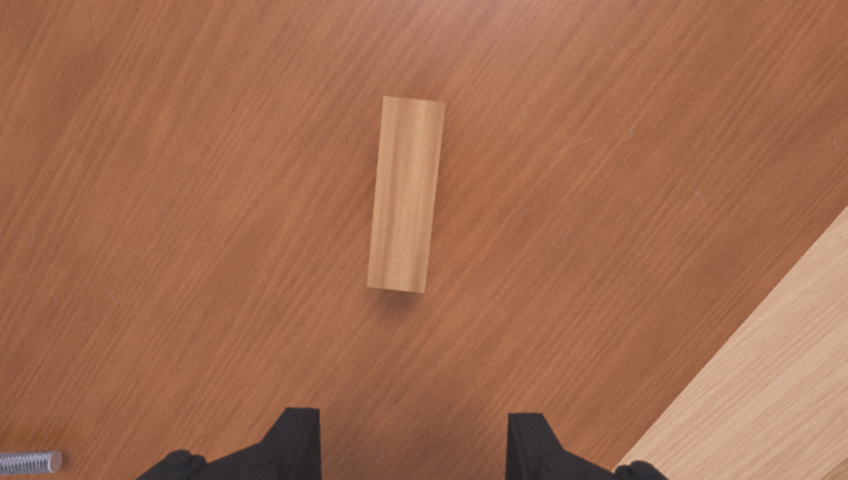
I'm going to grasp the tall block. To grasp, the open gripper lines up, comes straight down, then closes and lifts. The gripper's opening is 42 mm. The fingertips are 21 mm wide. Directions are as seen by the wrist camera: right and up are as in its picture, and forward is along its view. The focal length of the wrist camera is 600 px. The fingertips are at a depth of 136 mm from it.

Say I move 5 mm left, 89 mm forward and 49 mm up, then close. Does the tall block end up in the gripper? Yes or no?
Yes

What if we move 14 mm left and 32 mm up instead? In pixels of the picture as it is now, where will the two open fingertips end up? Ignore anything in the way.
(260, 308) and (445, 312)
